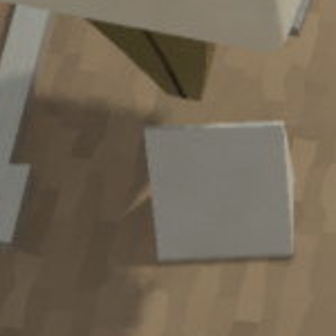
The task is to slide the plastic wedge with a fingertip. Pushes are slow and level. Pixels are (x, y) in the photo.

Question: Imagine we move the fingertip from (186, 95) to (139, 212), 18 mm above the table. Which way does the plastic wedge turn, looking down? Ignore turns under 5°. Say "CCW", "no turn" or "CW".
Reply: CCW

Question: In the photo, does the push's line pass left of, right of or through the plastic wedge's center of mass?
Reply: Left of it

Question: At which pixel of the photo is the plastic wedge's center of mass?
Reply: (223, 188)

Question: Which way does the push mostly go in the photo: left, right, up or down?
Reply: down
